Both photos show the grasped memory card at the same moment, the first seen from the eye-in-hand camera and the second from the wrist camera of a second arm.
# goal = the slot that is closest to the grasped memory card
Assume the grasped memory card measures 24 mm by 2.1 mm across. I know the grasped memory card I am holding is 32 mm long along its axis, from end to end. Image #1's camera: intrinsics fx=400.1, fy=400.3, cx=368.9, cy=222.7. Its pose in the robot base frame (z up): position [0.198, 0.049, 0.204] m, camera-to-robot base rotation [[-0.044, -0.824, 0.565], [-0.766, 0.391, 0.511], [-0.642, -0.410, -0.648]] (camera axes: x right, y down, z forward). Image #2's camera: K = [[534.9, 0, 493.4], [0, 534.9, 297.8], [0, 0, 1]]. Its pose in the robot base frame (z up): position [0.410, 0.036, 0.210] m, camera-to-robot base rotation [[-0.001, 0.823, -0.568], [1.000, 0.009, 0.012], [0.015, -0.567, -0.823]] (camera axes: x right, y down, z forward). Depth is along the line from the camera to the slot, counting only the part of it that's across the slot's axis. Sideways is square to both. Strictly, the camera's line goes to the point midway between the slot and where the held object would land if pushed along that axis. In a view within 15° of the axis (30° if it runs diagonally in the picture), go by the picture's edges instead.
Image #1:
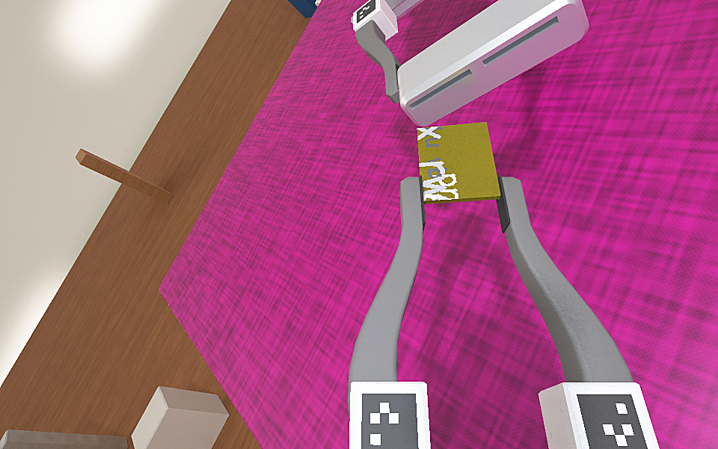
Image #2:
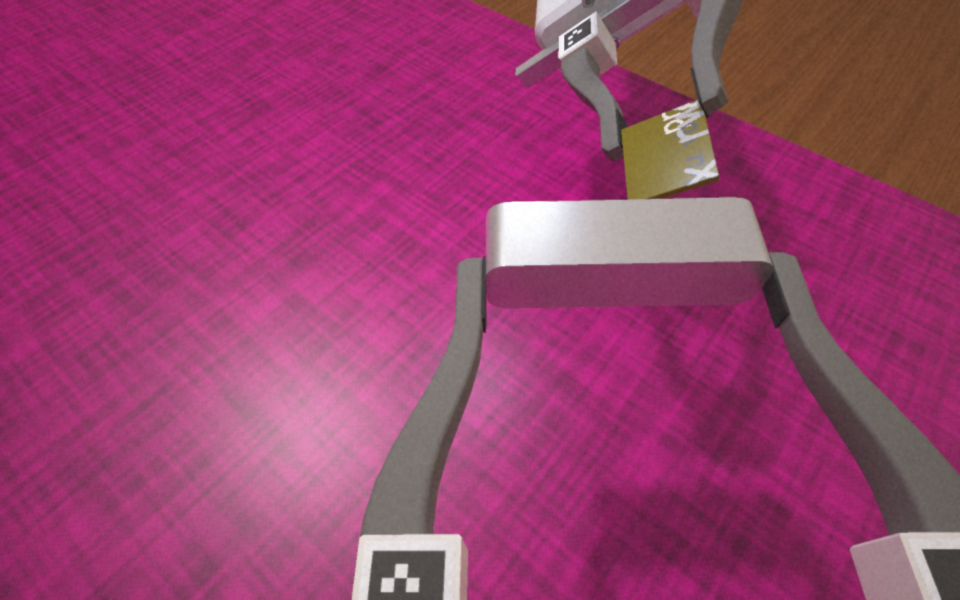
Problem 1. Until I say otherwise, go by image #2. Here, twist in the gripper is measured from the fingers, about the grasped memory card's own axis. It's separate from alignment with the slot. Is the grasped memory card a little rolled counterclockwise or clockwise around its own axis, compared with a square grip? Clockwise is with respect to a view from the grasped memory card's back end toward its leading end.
Counterclockwise
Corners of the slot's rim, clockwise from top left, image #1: (408, 105), (469, 68), (472, 74), (412, 109)
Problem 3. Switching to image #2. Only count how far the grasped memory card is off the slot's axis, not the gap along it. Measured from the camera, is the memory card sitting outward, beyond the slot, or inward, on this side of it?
Outward
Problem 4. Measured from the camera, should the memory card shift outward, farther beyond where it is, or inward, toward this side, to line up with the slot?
Inward
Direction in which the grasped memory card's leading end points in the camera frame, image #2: [-0.07, 0.83, -0.55]
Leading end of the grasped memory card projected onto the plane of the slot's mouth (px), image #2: (680, 226)
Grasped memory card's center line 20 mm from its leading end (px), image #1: (456, 170)
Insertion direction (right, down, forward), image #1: [-0.02, -0.81, 0.59]
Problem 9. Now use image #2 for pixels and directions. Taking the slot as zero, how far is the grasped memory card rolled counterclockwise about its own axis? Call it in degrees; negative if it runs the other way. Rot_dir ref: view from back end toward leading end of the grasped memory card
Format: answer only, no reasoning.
-29.1
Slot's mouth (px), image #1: (439, 90)
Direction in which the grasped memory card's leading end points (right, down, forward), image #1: [0.02, -0.84, 0.54]
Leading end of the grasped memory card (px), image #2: (672, 193)
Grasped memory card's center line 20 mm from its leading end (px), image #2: (664, 143)
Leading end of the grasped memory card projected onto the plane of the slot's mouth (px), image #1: (446, 105)
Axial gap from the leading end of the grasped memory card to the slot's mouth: 11.8 mm
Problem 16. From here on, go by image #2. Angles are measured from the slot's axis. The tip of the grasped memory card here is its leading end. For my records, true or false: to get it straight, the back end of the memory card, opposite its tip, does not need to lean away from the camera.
True
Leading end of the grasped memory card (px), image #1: (451, 126)
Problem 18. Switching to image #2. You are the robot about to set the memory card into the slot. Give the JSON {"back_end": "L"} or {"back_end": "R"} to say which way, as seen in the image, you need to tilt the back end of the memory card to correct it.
{"back_end": "L"}
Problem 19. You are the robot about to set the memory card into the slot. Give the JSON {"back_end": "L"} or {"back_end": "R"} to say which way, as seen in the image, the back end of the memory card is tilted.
{"back_end": "R"}
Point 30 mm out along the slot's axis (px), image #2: (663, 125)
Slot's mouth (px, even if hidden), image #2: (684, 207)
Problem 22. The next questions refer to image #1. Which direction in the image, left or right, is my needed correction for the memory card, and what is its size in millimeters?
Left, 1.4 mm
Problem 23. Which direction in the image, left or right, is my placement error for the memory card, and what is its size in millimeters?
Right, 1.4 mm
